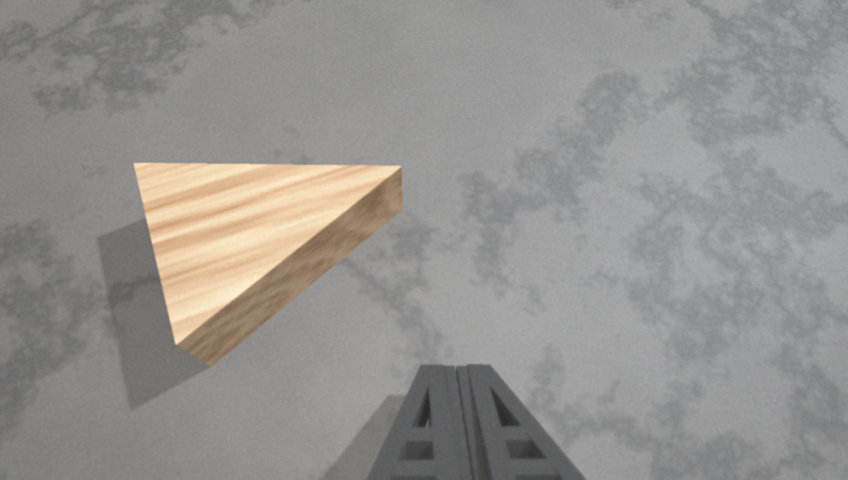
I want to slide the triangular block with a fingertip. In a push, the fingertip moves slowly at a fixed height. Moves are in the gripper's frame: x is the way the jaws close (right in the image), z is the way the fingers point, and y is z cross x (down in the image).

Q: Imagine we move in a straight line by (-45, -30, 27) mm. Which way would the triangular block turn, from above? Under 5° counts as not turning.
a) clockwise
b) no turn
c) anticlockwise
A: c
